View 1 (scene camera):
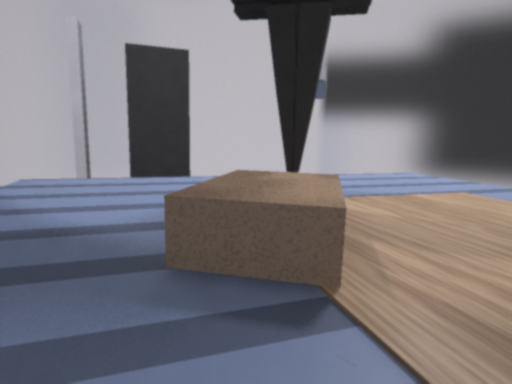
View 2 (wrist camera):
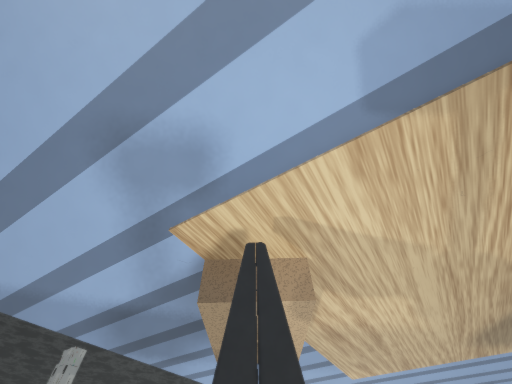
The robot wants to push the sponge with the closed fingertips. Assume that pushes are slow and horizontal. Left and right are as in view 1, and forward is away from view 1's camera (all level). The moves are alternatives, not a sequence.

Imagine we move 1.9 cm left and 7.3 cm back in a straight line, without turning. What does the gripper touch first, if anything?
The sponge

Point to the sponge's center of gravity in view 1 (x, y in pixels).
(272, 209)

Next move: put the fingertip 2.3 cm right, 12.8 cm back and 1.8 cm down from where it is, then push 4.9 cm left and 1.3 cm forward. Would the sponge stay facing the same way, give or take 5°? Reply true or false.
false

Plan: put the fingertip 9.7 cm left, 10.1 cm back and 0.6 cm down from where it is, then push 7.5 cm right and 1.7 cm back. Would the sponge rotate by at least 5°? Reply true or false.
true

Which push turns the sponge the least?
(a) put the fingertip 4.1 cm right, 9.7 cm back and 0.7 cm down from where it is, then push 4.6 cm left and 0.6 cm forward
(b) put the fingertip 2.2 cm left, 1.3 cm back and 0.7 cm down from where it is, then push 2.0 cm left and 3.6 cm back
(a)
